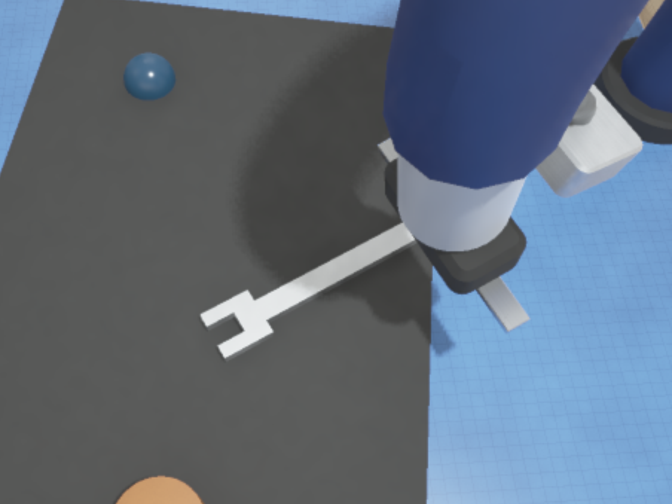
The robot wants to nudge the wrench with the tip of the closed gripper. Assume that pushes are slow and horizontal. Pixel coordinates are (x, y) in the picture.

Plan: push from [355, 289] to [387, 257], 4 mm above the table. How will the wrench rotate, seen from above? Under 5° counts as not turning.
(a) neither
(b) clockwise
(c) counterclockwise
a
